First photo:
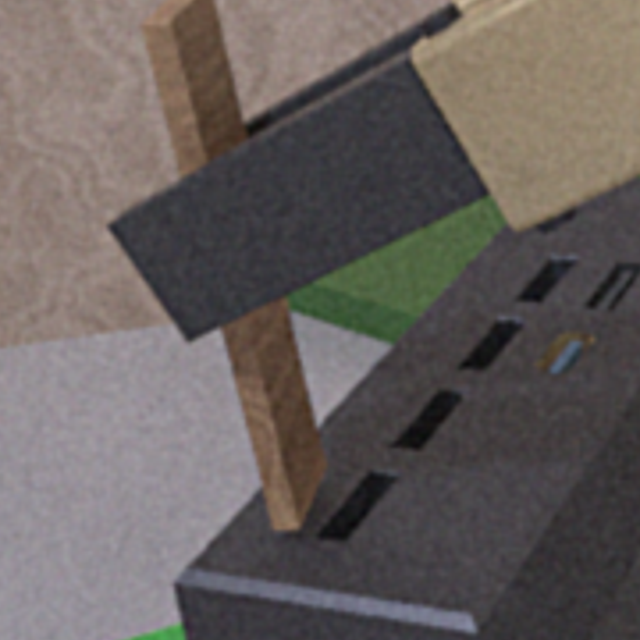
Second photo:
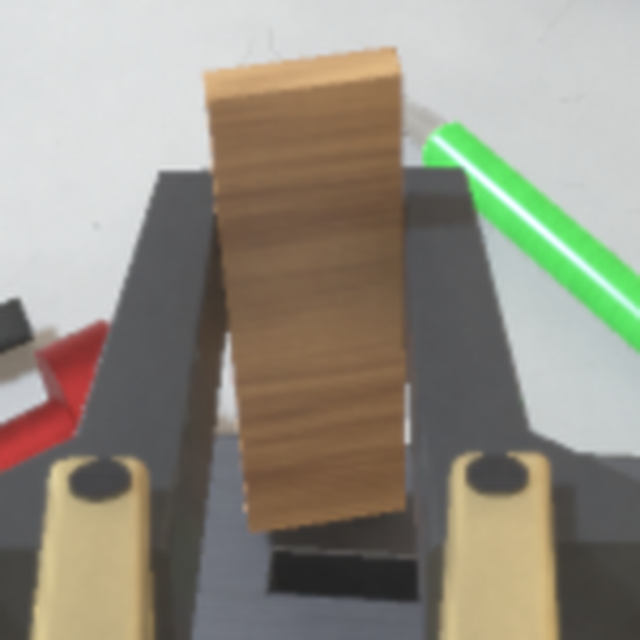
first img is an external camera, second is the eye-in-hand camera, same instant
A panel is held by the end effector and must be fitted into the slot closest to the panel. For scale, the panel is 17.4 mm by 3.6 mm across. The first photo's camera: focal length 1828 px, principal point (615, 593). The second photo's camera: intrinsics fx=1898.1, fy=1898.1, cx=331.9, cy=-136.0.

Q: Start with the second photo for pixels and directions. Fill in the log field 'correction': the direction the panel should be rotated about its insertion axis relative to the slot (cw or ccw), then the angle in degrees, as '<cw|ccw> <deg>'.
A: cw 14

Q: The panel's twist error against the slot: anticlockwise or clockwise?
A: The twist error is anticlockwise.

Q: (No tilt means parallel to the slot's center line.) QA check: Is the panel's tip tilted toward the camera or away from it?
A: The tip is tilted 5° toward the camera.

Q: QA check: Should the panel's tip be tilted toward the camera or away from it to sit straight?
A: The tip should be tilted 5° away from the camera.

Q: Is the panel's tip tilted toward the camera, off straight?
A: Yes.

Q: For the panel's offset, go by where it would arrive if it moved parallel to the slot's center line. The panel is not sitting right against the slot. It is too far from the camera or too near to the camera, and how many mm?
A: Too far from the camera, by 7.0 mm.

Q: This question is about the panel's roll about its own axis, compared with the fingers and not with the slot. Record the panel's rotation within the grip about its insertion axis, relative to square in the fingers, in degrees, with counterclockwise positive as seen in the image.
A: +9°

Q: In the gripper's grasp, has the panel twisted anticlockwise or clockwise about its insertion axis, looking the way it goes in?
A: Anticlockwise

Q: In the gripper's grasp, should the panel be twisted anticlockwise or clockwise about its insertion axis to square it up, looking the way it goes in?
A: Clockwise

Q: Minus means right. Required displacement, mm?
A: -2.7 mm

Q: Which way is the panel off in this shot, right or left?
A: It's off to the left.

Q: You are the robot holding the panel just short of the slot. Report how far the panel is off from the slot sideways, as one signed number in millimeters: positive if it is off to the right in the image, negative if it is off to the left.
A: -2.7 mm
